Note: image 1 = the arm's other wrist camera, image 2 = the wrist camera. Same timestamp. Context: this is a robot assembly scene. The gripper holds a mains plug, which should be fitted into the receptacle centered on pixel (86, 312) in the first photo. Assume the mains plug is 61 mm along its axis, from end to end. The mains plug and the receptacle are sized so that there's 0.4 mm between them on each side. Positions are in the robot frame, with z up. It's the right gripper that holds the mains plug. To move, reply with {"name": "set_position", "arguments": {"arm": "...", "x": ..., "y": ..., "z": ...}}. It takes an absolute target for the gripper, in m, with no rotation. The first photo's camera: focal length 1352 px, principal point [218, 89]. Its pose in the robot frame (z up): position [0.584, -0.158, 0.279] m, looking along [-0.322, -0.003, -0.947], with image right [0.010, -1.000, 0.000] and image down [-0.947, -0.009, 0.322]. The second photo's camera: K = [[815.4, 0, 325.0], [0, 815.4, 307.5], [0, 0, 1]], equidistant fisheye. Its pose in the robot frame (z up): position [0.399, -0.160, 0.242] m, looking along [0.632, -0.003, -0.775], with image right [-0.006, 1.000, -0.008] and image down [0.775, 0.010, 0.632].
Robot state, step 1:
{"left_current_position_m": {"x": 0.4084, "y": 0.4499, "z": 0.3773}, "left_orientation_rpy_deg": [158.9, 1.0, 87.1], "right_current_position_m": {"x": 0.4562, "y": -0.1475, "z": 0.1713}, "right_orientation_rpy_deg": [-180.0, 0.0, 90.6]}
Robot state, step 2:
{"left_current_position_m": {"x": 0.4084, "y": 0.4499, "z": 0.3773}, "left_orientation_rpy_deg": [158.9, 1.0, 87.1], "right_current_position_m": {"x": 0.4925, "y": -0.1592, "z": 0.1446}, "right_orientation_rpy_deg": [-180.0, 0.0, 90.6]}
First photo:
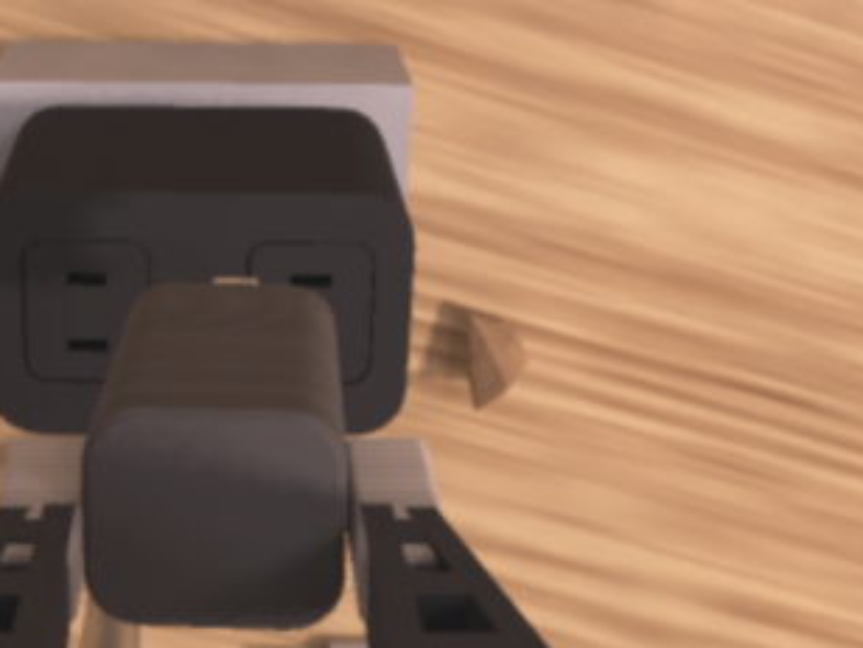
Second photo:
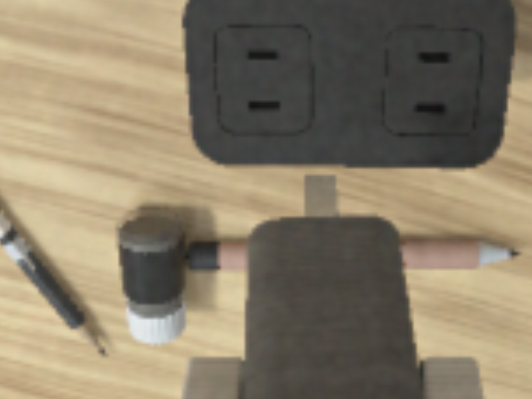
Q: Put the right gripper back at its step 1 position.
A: {"name": "set_position", "arguments": {"arm": "right", "x": 0.4562, "y": -0.1475, "z": 0.1713}}
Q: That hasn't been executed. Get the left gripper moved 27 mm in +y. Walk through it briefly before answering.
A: Now at {"x": 0.4084, "y": 0.4499, "z": 0.3773}
Move by {"x": 0.0000, "y": 0.0270, "z": 0.0000}
x: 0.4084 + 0.0000 = 0.4084
y: 0.4499 + 0.0270 = 0.4769
z: 0.3773 + 0.0000 = 0.3773
Answer: {"name": "set_position", "arguments": {"arm": "left", "x": 0.4084, "y": 0.4769, "z": 0.3773}}
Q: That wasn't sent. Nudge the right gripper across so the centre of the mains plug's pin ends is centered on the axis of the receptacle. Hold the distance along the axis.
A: {"name": "set_position", "arguments": {"arm": "right", "x": 0.4785, "y": -0.1340, "z": 0.1446}}
